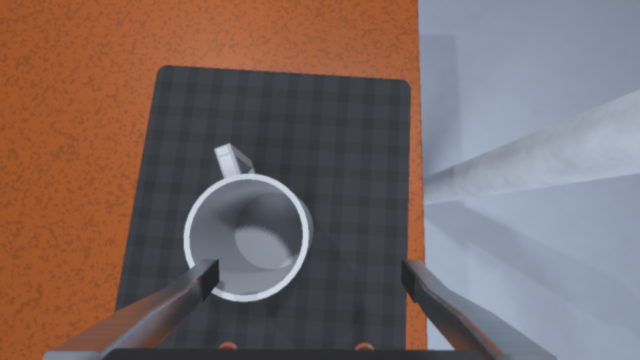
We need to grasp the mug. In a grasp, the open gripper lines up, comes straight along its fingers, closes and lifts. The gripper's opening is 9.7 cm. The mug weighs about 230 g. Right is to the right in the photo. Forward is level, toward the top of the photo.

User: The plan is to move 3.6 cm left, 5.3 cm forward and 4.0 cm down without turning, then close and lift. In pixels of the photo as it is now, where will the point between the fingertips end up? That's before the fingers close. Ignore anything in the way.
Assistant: [262, 183]

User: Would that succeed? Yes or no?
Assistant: Yes
